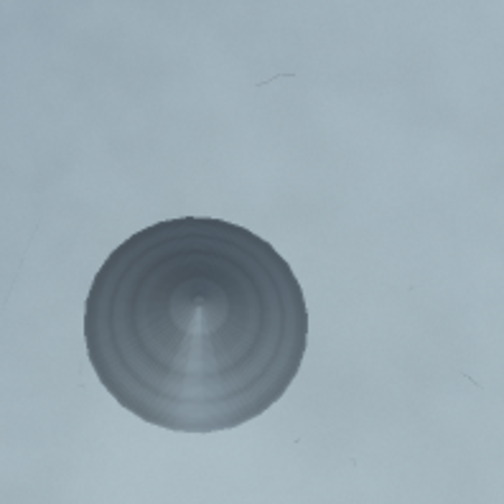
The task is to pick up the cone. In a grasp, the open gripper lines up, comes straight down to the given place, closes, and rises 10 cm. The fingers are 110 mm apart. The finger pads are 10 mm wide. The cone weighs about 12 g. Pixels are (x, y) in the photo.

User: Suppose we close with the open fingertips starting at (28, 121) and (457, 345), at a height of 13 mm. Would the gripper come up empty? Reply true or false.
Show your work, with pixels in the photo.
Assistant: Way in: clear.
Between the pads: nothing. They close 5 mm short of it.
Answer: true
